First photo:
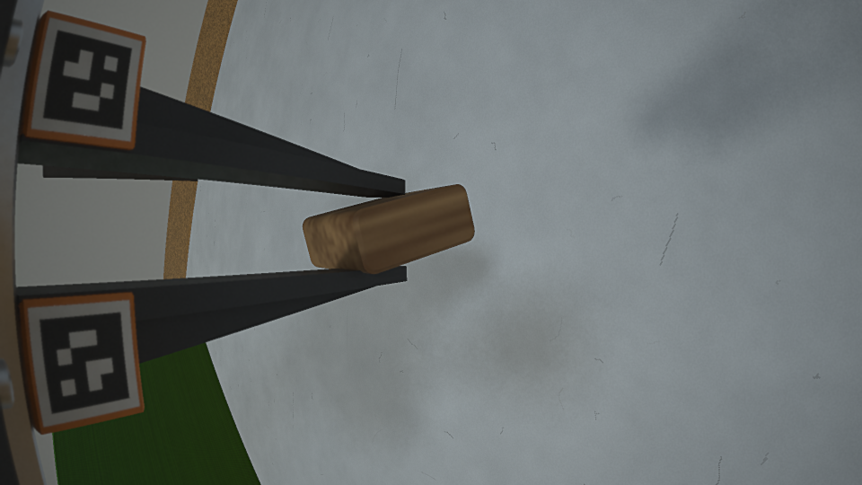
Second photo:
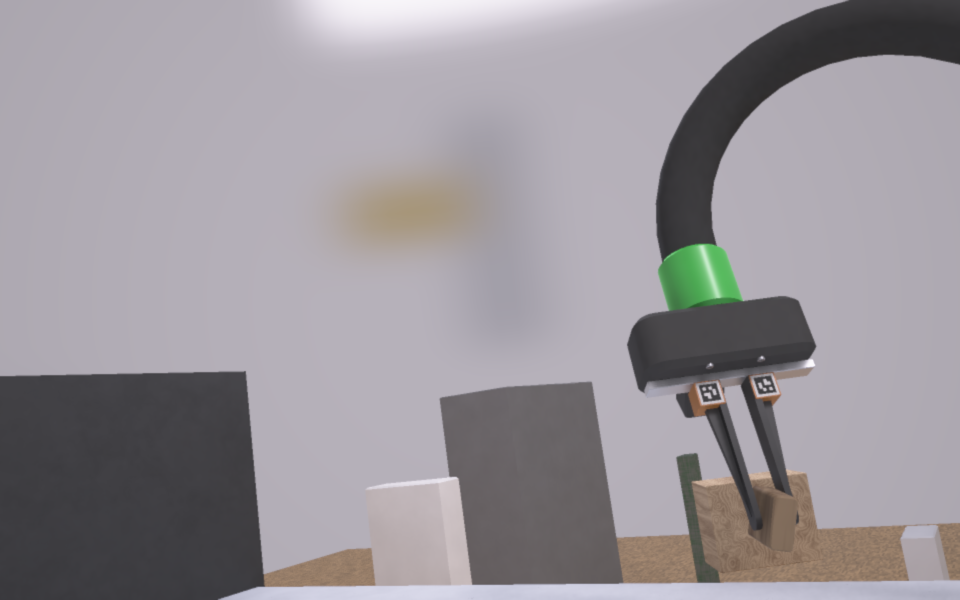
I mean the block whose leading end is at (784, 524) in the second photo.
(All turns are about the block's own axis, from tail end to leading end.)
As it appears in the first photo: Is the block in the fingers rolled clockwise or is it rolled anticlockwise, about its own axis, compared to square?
Anticlockwise

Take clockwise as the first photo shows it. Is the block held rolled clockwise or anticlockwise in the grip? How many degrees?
Anticlockwise, 15°

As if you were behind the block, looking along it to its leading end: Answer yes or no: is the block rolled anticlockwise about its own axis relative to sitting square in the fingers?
Yes

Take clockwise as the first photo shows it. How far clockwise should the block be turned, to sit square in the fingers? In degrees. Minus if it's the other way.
+15

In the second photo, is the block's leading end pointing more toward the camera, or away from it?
Toward
